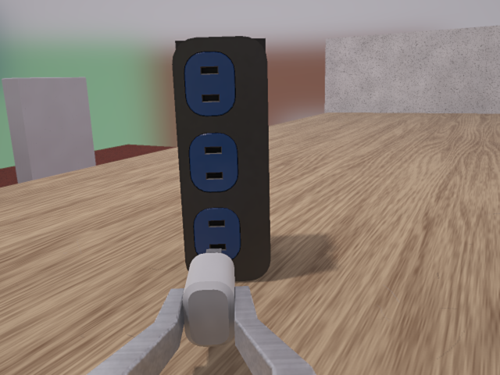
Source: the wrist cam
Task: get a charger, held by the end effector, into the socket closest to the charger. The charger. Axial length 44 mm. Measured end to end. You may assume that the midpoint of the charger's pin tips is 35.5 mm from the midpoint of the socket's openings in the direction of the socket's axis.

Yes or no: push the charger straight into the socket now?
Yes. It's lined up and straight, so slide it straight in.
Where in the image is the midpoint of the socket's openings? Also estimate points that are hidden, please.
[217, 235]
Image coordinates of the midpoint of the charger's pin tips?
[214, 263]
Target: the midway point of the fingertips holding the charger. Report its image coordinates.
[210, 299]
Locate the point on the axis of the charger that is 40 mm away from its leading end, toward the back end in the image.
[209, 312]
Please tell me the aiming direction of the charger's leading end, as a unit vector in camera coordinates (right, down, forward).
[-0.02, -0.24, 0.97]
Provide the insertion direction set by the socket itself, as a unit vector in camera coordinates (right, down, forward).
[-0.02, -0.24, 0.97]
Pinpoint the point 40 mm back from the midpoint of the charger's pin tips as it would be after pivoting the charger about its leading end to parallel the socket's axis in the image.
[209, 311]
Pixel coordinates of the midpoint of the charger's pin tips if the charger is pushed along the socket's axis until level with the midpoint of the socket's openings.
[217, 235]
